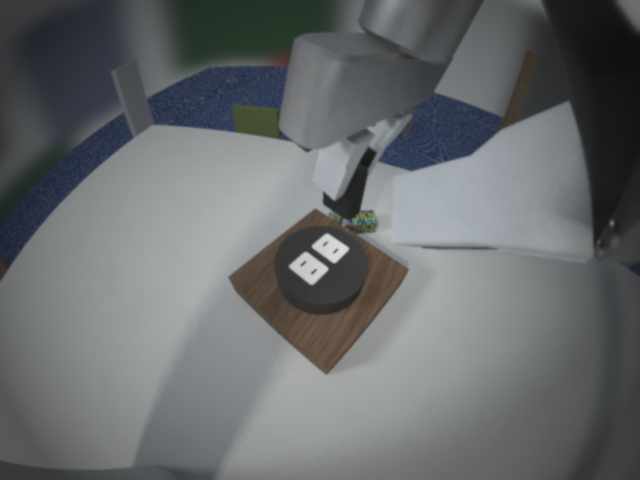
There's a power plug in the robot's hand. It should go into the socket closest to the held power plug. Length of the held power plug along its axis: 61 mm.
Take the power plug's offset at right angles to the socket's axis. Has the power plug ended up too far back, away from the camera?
Yes
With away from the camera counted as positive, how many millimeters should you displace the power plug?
-2.4 mm
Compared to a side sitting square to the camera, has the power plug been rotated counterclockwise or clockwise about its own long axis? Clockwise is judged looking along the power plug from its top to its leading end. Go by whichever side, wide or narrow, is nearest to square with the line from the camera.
clockwise
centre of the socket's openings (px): (330, 247)
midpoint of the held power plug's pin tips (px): (339, 221)
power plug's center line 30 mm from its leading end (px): (342, 195)
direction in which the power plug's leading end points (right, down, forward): [-0.03, 0.59, 0.81]
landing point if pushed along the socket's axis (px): (336, 246)
